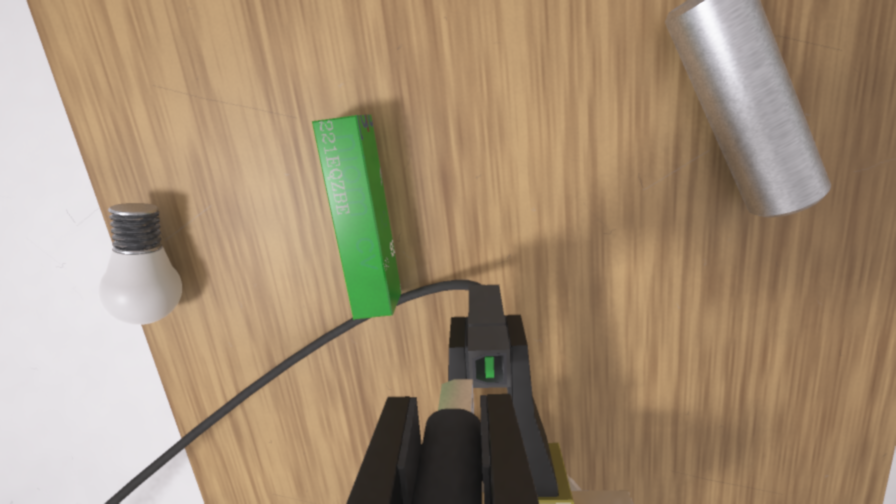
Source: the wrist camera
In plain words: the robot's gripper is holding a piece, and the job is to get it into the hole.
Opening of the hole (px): (489, 369)
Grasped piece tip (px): (457, 393)
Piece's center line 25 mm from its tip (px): (449, 480)
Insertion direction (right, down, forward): [0.04, -0.33, 0.94]
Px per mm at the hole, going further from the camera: 3.2
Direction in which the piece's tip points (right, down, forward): [0.08, -0.36, 0.93]
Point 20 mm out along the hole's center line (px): (493, 420)
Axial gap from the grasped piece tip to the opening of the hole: 1.4 cm
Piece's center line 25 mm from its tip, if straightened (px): (454, 478)
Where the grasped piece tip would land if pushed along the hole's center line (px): (459, 360)

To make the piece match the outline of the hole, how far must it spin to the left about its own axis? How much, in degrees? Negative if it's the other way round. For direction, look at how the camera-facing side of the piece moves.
0

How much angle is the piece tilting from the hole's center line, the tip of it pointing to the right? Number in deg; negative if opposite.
2

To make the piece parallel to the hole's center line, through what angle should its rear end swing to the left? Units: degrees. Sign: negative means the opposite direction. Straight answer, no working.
-2

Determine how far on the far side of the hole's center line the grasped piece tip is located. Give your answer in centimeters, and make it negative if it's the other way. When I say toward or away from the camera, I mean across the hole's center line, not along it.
-0.3

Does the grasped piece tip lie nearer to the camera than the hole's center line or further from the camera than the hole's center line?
Nearer
